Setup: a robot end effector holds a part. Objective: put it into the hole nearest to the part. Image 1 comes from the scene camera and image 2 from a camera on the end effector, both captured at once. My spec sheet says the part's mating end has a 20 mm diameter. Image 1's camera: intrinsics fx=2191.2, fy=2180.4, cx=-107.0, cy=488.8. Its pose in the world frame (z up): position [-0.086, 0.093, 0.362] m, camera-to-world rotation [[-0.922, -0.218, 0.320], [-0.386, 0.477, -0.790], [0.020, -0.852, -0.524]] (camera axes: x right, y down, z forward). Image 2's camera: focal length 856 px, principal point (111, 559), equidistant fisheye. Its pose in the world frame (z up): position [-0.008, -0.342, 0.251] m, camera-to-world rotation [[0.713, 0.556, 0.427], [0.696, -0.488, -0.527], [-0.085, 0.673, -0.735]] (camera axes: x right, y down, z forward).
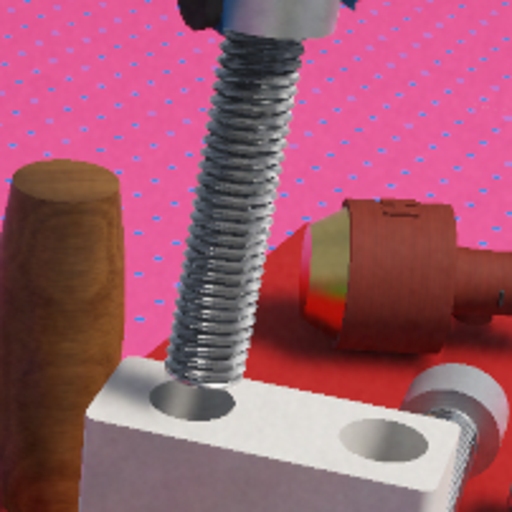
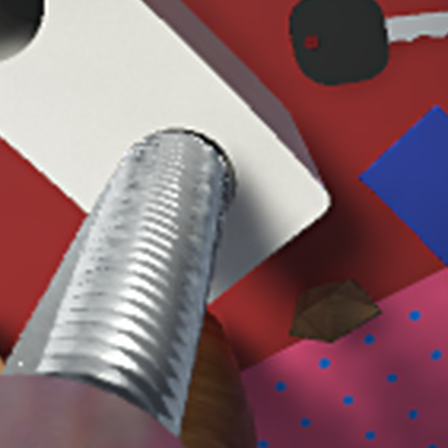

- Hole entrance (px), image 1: (192, 400)
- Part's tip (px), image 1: (203, 374)
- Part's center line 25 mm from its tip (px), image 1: (220, 280)
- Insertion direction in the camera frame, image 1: [-0.02, 0.85, 0.52]
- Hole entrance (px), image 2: (177, 183)
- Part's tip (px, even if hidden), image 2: (174, 182)
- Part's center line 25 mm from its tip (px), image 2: (153, 236)
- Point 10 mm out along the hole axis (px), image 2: (176, 200)
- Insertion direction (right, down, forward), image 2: [0.08, -0.67, 0.73]
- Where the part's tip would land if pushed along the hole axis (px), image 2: (174, 168)
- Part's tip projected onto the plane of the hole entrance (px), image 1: (199, 405)

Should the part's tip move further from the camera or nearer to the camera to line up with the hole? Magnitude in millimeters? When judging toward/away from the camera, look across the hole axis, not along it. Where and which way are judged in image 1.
2 mm further

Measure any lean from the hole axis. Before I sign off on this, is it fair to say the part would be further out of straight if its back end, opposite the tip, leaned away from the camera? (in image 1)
Yes

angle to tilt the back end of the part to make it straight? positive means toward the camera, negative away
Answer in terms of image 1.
+5.1°

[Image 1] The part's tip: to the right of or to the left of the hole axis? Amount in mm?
2 mm right

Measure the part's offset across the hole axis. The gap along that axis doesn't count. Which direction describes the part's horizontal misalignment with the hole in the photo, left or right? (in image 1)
Right

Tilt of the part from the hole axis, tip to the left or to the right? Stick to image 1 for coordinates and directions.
Left

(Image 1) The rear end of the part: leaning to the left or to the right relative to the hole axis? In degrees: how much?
3.7° right

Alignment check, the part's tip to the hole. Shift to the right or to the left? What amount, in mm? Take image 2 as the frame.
1 mm right
